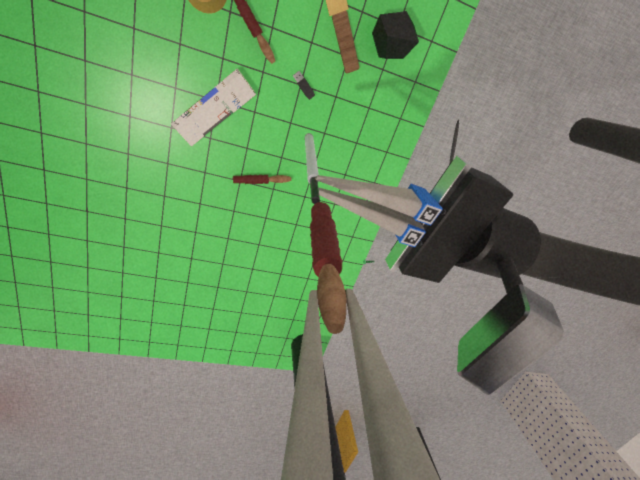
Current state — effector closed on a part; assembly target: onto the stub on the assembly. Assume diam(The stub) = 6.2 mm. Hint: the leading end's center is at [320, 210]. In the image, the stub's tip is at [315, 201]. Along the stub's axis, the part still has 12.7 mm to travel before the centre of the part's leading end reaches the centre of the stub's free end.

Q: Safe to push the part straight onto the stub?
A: Not yet. Shift the part 3 mm left and 1 mm toward the camera. Then guide it straight on.
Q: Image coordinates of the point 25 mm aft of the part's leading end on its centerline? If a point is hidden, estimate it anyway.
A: [323, 231]
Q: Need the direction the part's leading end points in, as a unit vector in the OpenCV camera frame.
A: [-0.06, -0.58, 0.82]
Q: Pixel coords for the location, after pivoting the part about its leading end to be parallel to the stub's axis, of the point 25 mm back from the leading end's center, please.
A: [323, 231]
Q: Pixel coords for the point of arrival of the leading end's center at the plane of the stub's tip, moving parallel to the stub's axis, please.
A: [319, 201]
